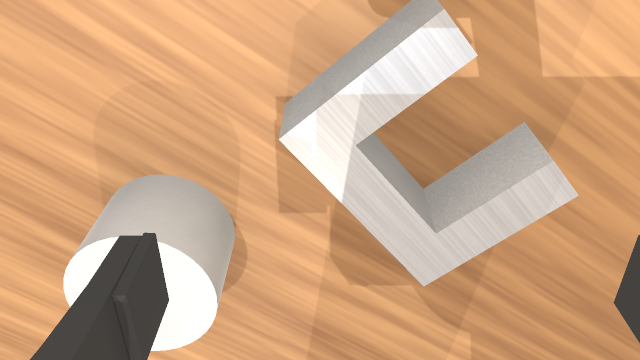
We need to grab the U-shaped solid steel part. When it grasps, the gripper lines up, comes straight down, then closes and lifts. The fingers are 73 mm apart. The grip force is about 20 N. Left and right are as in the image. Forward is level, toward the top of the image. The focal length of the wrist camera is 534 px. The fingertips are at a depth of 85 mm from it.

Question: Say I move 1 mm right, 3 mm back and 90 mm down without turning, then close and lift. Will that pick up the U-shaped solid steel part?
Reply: Yes.

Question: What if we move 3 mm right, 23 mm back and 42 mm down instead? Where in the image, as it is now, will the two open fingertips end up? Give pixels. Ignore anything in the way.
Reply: (234, 229) and (527, 230)

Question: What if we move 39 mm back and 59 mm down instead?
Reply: (237, 237) and (488, 238)

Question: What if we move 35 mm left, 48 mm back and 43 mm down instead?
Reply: (106, 300) and (371, 301)

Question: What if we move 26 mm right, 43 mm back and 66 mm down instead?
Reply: (327, 237) and (567, 238)
